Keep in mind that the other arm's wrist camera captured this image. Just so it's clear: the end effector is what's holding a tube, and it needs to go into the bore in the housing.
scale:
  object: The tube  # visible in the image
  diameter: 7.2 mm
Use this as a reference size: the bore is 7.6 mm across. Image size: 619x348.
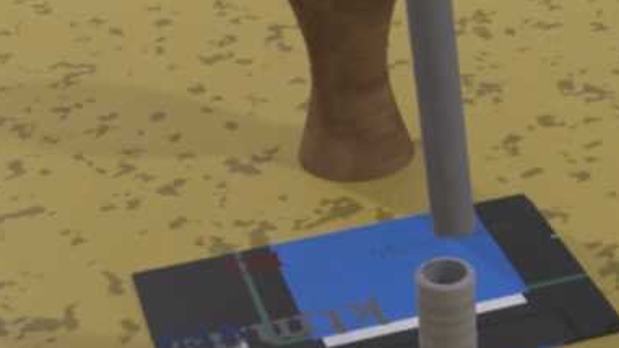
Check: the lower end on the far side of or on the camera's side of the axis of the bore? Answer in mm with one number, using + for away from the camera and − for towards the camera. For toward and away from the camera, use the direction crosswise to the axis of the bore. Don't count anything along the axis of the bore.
1.7
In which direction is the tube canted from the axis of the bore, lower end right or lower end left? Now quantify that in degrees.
right, 3.9°
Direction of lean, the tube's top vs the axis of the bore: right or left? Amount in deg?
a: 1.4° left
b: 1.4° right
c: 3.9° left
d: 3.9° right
c
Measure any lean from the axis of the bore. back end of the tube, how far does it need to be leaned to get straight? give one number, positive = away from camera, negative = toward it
-9.9°
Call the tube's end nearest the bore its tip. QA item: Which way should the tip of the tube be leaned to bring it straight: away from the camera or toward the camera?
The tip should be leaned 9.9° away from the camera.
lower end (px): (454, 229)
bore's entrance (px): (444, 272)
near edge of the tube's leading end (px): (454, 237)
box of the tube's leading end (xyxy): [432, 221, 475, 237]
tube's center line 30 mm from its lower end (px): (434, 49)
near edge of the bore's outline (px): (445, 284)
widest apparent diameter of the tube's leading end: 43 px
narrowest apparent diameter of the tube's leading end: 16 px
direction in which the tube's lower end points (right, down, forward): [0.09, 0.86, 0.51]
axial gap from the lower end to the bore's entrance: 7.2 mm
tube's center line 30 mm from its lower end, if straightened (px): (447, 60)
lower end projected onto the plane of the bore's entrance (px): (455, 265)
